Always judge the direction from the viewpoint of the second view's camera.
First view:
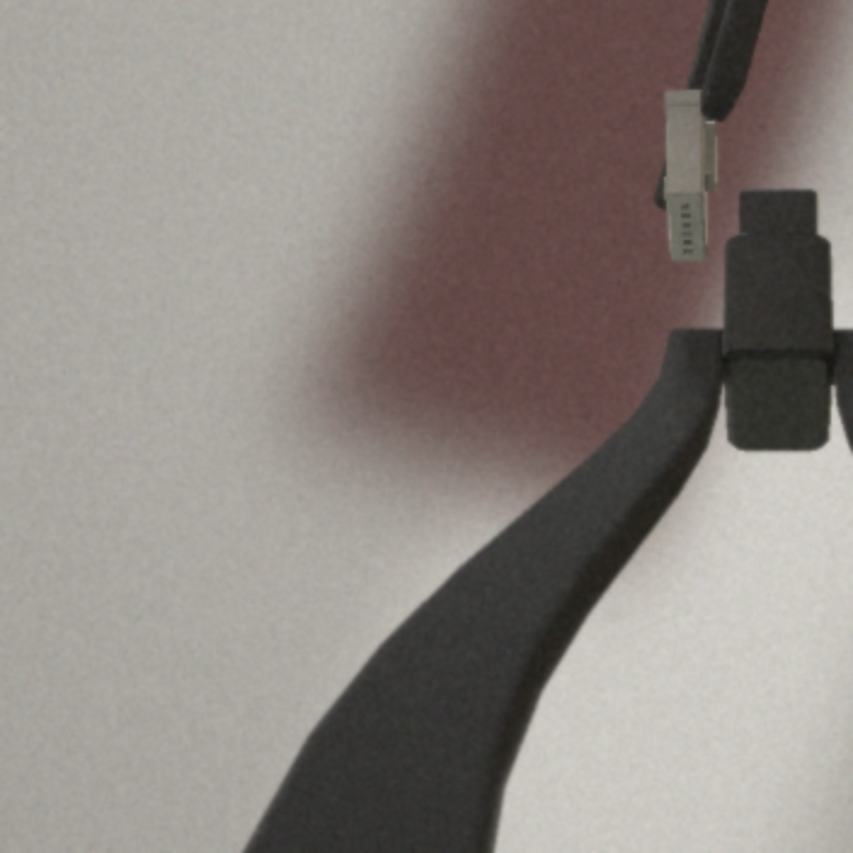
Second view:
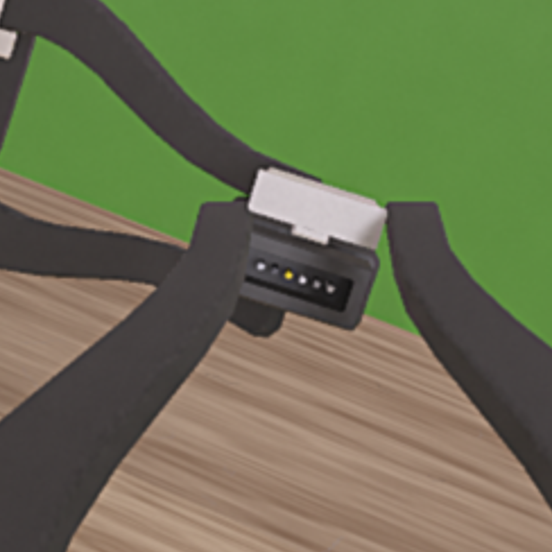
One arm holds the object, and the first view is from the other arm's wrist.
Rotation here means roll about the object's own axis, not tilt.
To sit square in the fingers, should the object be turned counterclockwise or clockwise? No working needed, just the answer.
Counterclockwise

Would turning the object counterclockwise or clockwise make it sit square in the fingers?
Counterclockwise
